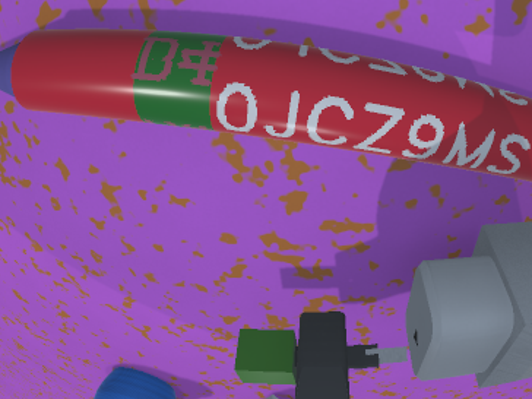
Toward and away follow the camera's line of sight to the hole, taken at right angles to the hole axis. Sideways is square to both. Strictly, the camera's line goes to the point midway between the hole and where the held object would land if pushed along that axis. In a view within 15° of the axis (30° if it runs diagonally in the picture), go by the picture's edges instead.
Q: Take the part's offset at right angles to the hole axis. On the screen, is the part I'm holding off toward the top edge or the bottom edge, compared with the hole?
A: bottom

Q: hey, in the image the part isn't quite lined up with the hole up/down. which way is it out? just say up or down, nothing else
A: down

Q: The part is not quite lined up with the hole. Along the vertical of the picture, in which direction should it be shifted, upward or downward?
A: Upward
